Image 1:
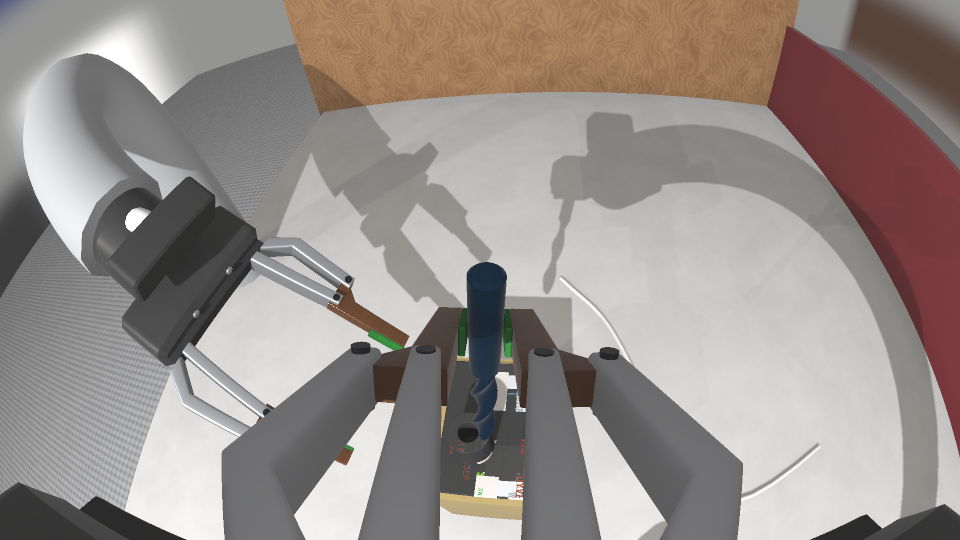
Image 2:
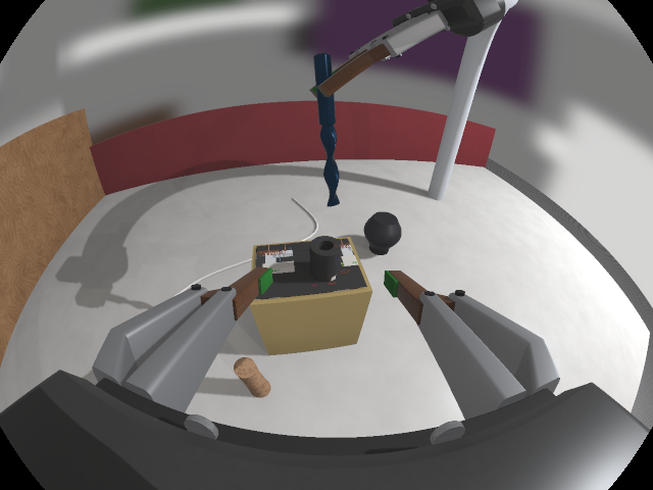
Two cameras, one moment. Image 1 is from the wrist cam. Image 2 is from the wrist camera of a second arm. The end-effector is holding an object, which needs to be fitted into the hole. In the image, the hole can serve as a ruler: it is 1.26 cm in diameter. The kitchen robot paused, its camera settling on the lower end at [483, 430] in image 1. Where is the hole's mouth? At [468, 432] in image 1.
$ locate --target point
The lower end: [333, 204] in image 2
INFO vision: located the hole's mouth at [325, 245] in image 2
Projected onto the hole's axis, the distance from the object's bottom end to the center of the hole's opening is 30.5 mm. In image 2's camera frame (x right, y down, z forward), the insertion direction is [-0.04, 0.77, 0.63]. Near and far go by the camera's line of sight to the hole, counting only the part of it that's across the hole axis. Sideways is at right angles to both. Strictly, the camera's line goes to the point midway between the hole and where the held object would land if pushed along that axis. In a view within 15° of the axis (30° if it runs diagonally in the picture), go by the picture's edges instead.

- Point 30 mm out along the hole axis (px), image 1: [460, 415]
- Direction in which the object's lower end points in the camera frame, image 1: [-0.01, 0.72, 0.70]
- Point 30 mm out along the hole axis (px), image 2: [326, 214]
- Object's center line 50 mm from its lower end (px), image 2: [329, 142]
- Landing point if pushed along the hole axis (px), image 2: [331, 235]
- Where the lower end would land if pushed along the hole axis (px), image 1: [488, 445]
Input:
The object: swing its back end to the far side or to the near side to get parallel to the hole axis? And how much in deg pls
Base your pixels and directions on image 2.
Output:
Near side, 4°
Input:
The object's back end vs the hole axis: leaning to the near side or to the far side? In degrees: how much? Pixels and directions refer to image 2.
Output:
Far side, 4°
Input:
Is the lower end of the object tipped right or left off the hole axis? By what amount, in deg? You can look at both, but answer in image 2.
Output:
Right, 6°
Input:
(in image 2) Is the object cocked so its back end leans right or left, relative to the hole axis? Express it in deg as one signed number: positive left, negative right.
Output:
6
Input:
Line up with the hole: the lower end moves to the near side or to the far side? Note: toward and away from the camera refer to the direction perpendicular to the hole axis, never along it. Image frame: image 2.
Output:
Near side
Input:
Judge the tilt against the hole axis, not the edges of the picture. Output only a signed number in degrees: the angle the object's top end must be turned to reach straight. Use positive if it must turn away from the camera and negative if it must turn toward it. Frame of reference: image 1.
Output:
-2
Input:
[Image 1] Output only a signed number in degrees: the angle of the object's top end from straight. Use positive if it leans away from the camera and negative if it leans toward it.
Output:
2
